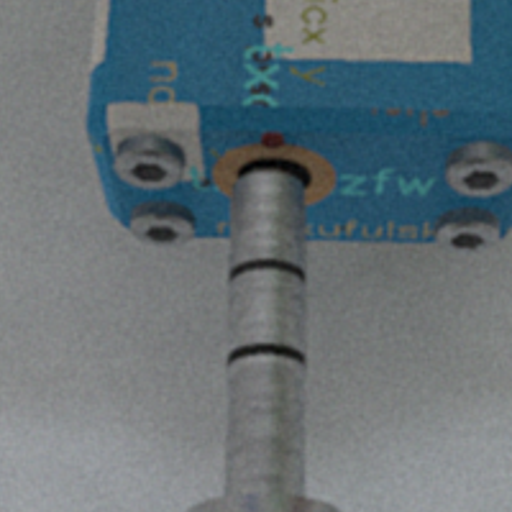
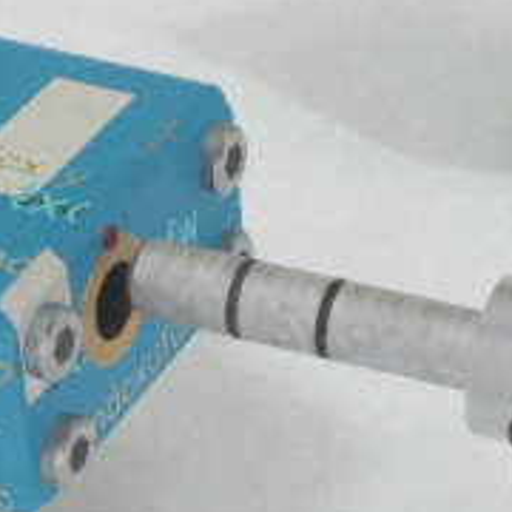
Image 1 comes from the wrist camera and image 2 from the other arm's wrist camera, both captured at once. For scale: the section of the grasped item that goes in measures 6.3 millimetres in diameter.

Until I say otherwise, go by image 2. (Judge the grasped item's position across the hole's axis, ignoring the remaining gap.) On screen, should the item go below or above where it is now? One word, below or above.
below
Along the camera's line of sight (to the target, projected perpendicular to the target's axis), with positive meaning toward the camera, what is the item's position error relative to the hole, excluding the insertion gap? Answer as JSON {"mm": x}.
{"mm": 2}
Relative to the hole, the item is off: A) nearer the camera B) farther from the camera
A
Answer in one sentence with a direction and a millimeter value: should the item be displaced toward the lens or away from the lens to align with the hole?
It should be displaced 2 mm away from the lens.
